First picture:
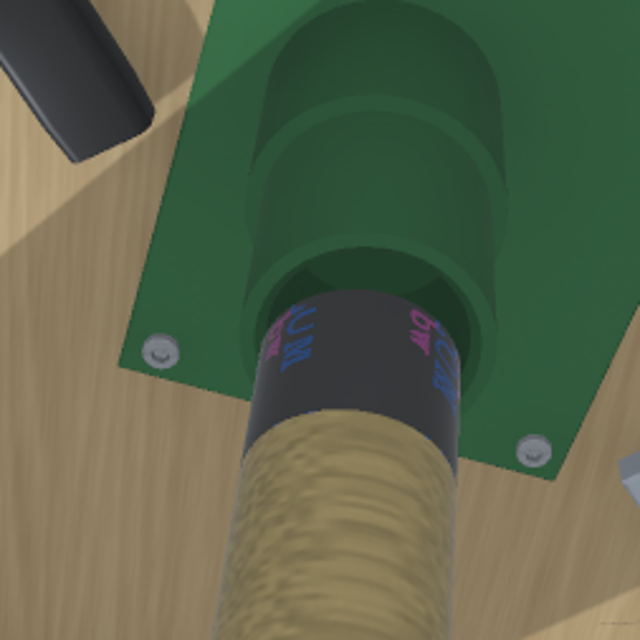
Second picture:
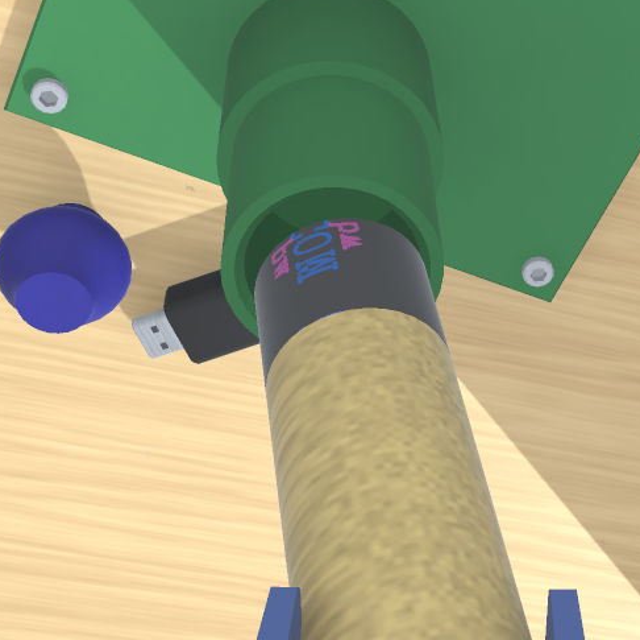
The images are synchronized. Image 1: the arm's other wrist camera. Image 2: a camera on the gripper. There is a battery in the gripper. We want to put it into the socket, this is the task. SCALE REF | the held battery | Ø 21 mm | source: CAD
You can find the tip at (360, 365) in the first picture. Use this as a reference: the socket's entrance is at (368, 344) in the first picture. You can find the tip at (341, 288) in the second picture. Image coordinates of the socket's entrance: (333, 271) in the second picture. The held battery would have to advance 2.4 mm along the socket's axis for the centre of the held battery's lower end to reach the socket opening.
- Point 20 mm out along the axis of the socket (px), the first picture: (360, 463)
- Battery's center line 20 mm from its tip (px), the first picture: (346, 504)
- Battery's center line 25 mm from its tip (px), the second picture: (368, 423)
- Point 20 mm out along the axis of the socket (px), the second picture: (335, 370)
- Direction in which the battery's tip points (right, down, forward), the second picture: [-0.23, -0.56, 0.79]
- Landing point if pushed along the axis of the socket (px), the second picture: (341, 277)
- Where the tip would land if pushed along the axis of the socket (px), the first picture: (361, 352)
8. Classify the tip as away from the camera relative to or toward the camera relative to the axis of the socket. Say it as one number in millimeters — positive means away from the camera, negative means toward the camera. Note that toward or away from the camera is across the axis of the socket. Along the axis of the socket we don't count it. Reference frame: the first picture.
1.1
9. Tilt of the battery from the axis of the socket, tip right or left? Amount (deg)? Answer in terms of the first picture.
Right, 1 deg
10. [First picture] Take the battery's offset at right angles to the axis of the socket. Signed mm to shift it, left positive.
-0.7 mm
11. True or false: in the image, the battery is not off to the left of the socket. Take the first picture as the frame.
False
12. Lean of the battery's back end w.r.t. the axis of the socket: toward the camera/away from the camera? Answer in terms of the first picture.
Away
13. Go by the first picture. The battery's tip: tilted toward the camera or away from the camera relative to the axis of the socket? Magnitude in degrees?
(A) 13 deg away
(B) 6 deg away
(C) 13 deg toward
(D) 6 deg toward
D
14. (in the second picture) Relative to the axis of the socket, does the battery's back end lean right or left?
Right
